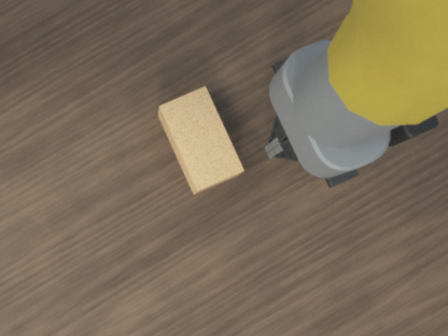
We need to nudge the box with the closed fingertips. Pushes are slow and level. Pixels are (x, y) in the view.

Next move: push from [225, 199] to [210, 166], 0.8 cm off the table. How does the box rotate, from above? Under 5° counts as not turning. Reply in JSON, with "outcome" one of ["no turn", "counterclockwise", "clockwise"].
{"outcome": "no turn"}
